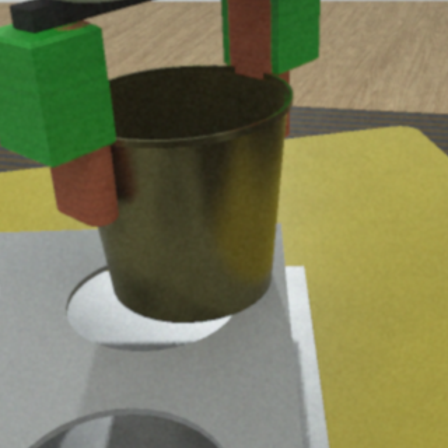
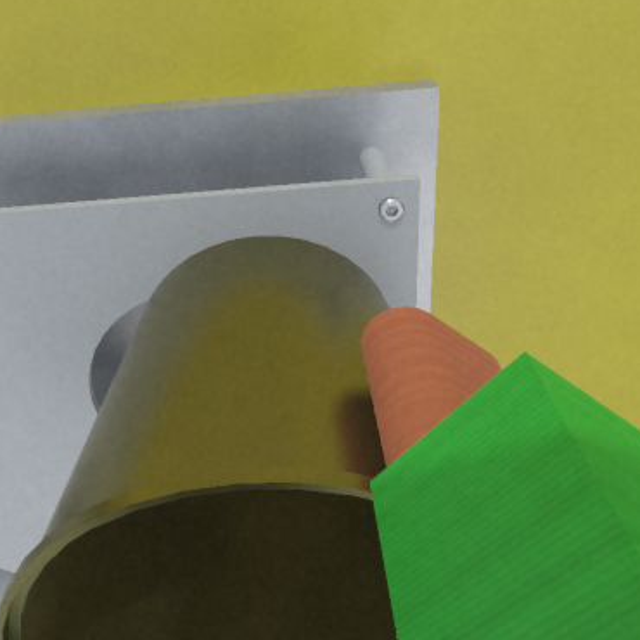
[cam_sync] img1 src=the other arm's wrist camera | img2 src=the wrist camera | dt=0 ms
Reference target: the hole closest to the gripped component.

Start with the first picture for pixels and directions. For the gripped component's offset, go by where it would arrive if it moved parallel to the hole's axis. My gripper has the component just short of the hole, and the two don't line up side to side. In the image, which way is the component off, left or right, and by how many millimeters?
Right, 14 mm

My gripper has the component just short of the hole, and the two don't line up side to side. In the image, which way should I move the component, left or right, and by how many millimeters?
Left, 14 mm

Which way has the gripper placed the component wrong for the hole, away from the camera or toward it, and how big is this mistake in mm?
Away from the camera, 10 mm.
